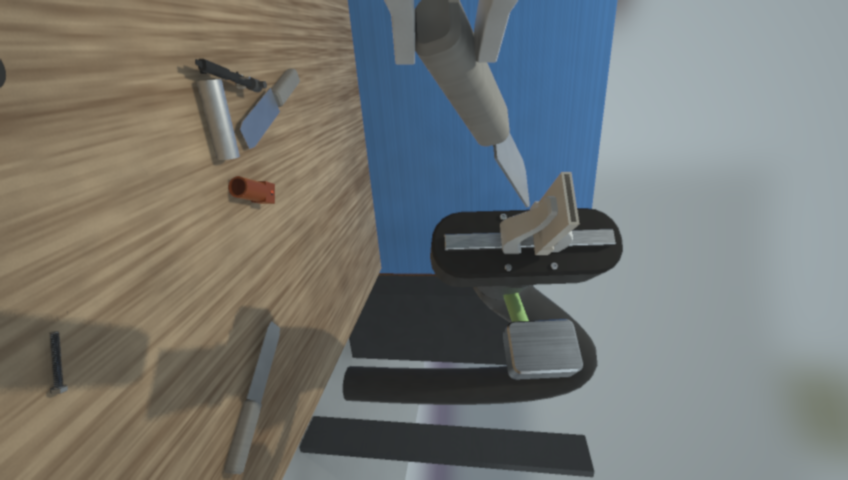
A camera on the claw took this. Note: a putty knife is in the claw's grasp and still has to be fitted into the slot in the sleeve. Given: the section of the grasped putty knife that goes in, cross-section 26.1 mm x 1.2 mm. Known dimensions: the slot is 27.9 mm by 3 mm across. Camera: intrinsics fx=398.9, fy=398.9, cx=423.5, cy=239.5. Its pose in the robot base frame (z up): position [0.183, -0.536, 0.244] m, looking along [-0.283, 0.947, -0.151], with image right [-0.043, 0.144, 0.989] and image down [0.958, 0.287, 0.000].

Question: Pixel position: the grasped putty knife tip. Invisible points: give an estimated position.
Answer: (527, 188)

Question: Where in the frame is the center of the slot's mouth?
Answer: (570, 197)

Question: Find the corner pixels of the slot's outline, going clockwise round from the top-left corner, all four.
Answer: (563, 174), (569, 174), (576, 221), (571, 222)

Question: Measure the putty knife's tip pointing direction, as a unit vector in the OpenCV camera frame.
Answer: [0.40, 0.20, 0.89]

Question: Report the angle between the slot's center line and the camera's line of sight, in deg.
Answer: 30 deg

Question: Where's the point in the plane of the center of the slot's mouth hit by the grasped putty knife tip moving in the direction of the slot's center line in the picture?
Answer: (526, 189)

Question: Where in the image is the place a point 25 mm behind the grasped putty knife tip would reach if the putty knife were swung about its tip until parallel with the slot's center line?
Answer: (540, 167)

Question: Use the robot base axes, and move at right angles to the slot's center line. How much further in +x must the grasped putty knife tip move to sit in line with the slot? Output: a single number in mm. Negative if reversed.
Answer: +3.8

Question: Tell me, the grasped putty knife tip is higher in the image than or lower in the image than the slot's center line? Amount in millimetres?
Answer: higher, 4.8 mm

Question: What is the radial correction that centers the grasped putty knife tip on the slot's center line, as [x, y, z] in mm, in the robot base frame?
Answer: [3.8, 3.6, 23.1]

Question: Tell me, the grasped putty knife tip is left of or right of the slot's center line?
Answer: left

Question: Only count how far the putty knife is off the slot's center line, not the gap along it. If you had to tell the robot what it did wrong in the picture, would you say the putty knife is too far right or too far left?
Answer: I'd say it's too far left.

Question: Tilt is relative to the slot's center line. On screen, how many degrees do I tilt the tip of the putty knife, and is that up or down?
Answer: 4°, down

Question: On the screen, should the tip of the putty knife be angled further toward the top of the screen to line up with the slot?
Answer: No

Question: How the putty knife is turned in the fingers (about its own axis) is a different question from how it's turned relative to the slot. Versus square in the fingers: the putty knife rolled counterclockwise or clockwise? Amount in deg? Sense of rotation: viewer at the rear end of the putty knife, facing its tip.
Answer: counterclockwise, 1 deg

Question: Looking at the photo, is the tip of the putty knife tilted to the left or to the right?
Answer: To the right.

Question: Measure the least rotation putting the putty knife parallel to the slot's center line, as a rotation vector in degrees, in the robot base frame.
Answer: [-24, -1, -5]
